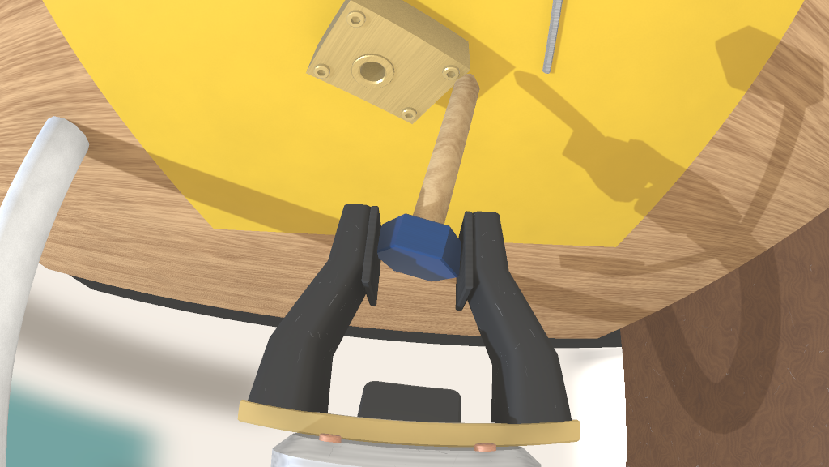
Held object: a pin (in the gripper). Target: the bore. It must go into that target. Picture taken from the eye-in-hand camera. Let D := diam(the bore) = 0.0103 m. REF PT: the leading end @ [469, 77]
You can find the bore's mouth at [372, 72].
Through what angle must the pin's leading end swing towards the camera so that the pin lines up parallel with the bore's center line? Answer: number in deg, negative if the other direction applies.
-4
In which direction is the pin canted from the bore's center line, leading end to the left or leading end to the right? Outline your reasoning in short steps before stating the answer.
Leading end at [469, 77]
50 mm back along its center line: [440, 178]
If it were straight, that would be at [474, 177]
The difference has a component of 32.6 px to the left
At about 3.12 px/mm, that's 32.6 / 3.12 = 10.4 mm
Its rear end leans asin(10.4 / 50) = 12° that way, so its leading end points to the right
Final answer: Right
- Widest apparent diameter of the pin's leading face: 11 px
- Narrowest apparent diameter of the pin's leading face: 8 px
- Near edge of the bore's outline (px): [372, 62]
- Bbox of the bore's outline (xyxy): [359, 62, 385, 82]
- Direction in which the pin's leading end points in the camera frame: [0.27, -0.88, 0.39]
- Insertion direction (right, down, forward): [0.06, -0.88, 0.46]
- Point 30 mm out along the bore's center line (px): [361, 125]
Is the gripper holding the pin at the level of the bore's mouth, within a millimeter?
Yes
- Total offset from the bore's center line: 38.9 mm
